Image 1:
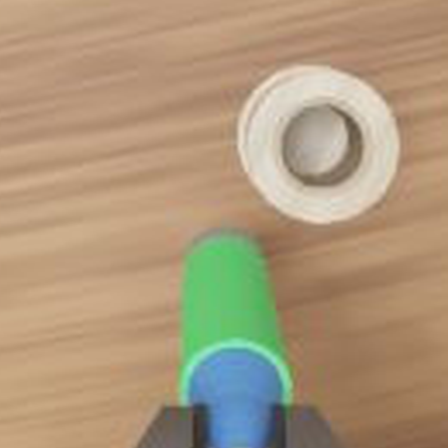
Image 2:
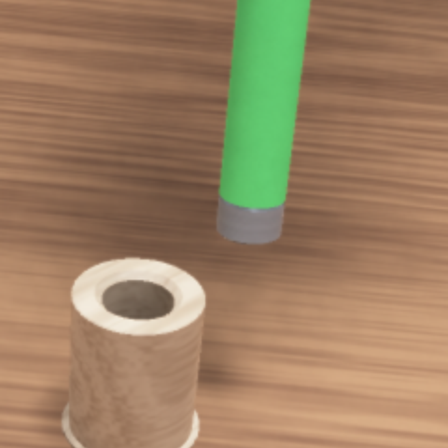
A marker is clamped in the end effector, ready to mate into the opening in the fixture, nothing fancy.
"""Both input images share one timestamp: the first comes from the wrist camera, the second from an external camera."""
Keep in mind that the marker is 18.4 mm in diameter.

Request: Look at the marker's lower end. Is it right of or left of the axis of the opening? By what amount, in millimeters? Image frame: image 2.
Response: Right, 28.8 mm
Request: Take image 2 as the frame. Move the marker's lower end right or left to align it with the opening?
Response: Left
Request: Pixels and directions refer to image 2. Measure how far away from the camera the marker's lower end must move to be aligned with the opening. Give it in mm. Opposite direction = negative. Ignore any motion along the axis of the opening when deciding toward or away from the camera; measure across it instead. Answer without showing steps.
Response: -20.3
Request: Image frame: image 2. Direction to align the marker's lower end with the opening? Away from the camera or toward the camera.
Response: Toward
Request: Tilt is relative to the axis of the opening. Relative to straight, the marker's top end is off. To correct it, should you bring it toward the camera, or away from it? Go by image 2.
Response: toward
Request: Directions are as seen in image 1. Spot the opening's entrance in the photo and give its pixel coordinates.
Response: (323, 147)
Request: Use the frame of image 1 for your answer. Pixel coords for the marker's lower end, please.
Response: (223, 262)
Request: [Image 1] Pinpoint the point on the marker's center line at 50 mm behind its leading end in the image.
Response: (230, 335)
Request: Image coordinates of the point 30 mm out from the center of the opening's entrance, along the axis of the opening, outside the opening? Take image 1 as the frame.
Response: (333, 155)
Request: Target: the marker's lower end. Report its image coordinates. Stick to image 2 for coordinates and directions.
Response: (248, 233)
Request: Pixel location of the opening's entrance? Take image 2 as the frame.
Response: (138, 294)
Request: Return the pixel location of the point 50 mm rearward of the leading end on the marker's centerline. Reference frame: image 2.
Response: (267, 56)
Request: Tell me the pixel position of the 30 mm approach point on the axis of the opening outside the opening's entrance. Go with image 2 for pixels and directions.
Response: (144, 197)
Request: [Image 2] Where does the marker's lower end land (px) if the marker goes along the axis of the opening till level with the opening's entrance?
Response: (244, 264)
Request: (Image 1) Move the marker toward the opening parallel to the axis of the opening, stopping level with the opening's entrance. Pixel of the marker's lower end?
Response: (224, 255)
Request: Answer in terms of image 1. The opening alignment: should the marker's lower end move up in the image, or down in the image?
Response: Up
